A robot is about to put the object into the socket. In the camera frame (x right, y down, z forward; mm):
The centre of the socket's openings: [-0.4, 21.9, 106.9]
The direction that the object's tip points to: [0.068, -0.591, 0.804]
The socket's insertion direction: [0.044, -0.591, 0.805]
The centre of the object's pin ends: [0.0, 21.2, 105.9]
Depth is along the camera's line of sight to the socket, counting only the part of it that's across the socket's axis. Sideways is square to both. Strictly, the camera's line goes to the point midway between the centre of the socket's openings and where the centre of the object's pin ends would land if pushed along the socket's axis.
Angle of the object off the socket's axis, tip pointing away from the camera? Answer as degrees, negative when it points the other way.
0
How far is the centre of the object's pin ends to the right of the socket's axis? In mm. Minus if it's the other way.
0.3
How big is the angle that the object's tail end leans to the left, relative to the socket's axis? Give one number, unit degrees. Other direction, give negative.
1
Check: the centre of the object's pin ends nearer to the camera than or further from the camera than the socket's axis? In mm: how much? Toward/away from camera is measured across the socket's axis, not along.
1.2 mm nearer
